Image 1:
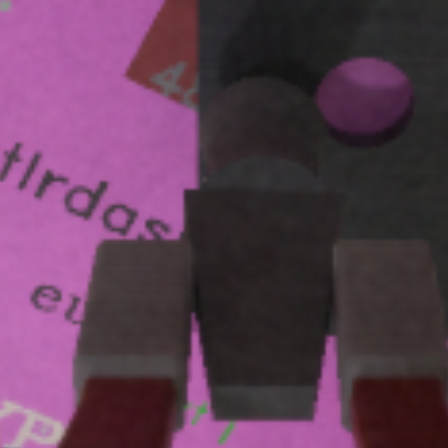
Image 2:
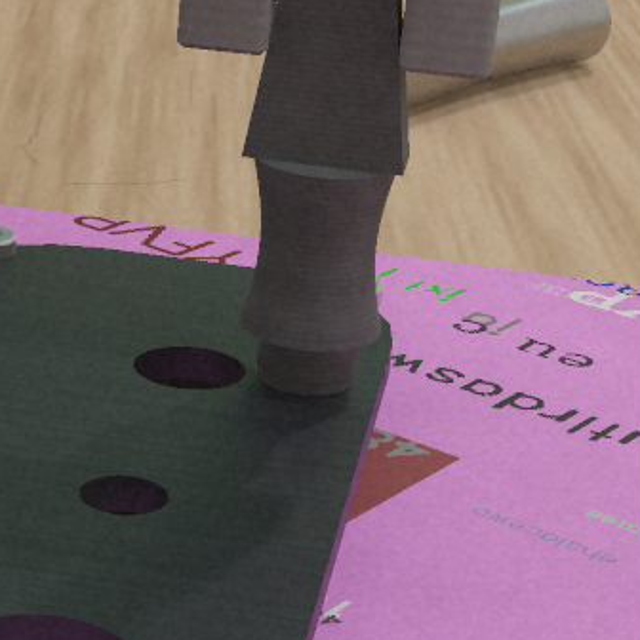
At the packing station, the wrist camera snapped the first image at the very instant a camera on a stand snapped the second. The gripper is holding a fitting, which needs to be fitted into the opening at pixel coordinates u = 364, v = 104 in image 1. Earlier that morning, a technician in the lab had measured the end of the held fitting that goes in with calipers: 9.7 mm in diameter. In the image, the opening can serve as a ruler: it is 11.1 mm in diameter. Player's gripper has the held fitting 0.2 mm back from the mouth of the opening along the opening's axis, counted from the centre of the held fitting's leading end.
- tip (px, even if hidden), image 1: (262,113)
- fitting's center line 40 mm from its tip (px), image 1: (263,334)
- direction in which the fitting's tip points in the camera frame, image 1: [0.00, -0.41, 0.91]
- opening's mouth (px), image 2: (189,367)
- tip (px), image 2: (305,376)
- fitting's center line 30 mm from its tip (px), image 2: (333,78)
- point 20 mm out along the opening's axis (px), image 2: (204,172)
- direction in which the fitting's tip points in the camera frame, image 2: [-0.07, 0.93, 0.37]
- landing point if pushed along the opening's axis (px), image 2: (305,378)
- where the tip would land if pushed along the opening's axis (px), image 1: (262,112)
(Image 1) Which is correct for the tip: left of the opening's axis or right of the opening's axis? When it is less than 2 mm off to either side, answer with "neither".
left
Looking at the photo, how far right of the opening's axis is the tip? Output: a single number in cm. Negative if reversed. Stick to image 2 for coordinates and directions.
+1.1
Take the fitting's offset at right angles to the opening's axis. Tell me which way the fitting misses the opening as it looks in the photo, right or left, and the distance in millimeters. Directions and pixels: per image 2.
Right, 11 millimeters
